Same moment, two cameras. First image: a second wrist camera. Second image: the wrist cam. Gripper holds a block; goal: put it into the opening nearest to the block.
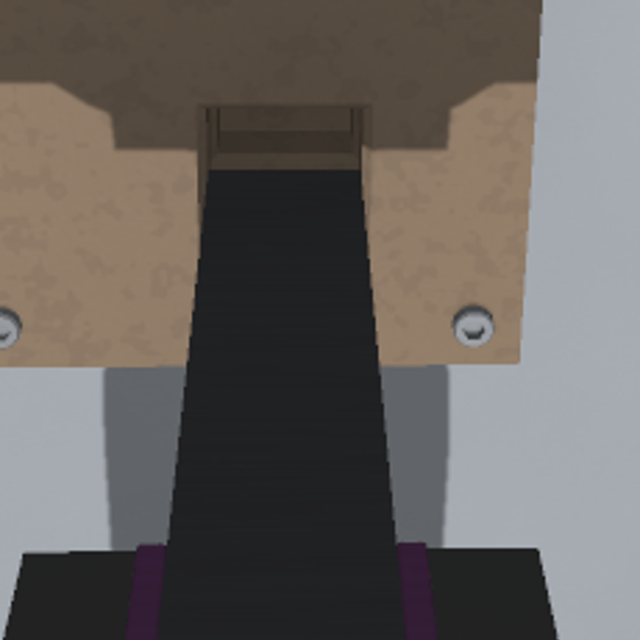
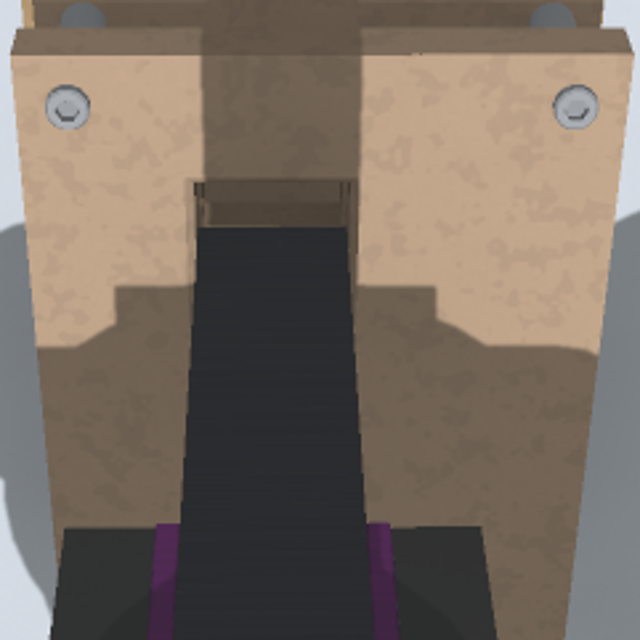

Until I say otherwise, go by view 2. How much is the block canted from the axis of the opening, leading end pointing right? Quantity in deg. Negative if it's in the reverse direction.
0

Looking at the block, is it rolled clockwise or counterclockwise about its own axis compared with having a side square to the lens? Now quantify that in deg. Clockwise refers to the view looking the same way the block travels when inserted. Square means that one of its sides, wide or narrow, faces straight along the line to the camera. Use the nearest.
0 deg

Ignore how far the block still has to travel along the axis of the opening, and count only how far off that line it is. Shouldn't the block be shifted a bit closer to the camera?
No
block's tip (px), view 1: [284, 236]
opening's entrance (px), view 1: [284, 182]
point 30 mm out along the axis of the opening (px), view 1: [283, 358]
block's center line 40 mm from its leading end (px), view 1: [282, 529]
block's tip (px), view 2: [272, 290]
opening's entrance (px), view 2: [272, 255]
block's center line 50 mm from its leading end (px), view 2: [273, 597]
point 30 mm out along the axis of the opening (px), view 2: [272, 410]
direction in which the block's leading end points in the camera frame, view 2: [-0.01, -0.61, 0.79]
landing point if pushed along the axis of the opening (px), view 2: [272, 247]
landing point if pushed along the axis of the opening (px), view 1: [284, 190]
